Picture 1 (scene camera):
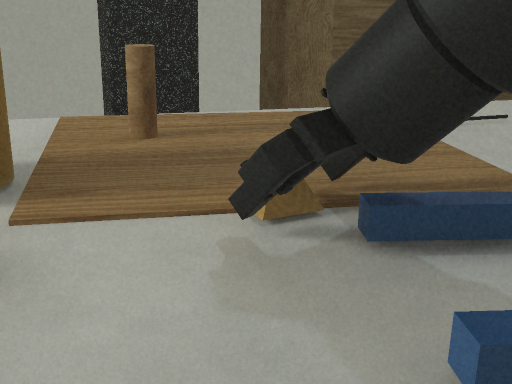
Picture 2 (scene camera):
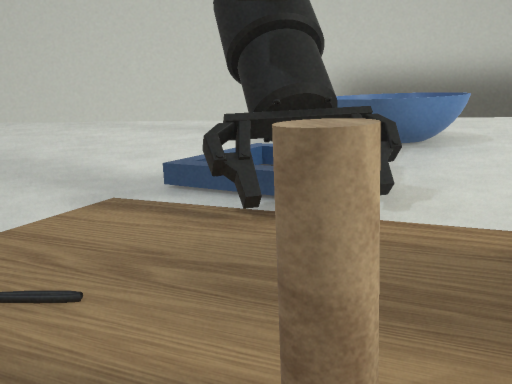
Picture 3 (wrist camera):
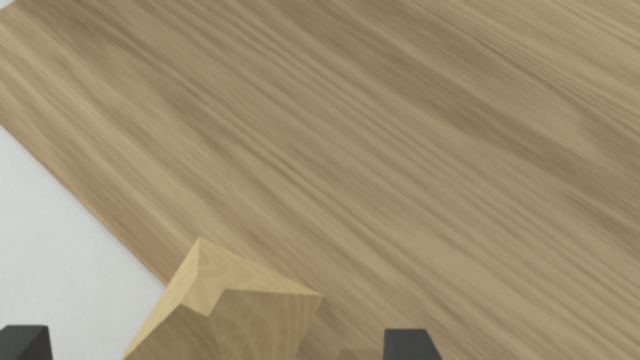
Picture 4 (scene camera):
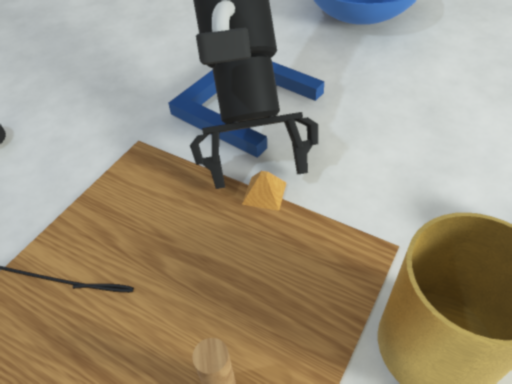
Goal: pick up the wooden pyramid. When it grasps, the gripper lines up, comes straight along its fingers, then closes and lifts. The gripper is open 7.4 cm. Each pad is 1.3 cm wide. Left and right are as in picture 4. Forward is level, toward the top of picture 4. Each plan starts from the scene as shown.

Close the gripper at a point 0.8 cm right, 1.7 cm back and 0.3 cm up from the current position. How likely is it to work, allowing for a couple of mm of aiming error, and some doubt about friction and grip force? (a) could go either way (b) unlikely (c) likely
a

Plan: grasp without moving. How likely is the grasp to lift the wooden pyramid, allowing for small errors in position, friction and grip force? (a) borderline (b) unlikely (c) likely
b

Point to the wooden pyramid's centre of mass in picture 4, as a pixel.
(264, 187)

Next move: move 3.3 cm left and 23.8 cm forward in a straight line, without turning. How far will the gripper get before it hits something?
About 6.9 cm

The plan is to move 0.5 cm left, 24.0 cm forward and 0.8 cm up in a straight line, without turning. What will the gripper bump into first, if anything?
The U-shaped plastic piece

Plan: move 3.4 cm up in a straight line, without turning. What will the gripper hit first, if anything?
Nothing

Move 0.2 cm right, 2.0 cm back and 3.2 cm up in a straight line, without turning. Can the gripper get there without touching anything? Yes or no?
Yes

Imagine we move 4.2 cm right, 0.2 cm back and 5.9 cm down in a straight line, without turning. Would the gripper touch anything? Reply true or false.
true
